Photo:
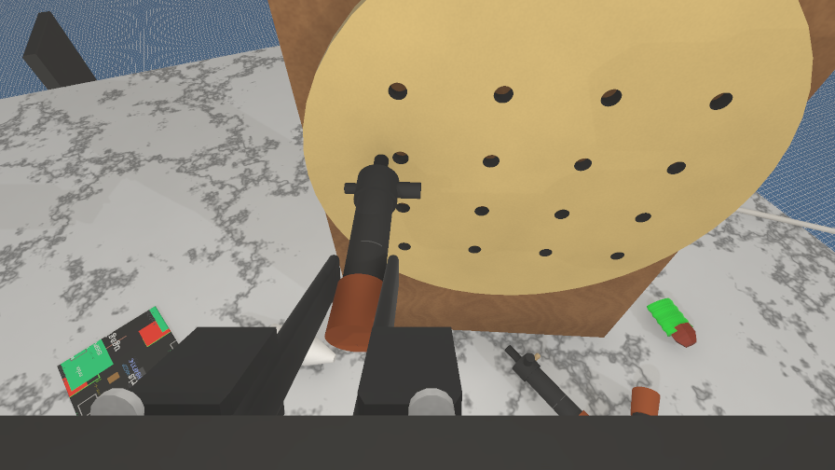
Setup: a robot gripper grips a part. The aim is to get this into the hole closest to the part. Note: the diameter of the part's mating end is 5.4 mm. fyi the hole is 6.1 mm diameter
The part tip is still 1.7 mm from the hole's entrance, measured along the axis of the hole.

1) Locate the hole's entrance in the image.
(400, 158)
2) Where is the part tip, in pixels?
(381, 159)
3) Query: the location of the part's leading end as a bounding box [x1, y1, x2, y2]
[374, 153, 388, 165]
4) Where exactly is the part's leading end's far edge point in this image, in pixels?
(380, 165)
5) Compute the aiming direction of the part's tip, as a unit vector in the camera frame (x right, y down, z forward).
[0.04, -0.76, 0.64]
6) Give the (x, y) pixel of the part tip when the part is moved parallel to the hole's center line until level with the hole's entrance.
(382, 156)
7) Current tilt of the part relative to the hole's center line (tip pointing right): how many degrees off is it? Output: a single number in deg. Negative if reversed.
-1
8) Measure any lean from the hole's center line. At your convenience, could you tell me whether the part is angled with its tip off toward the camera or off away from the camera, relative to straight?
Away
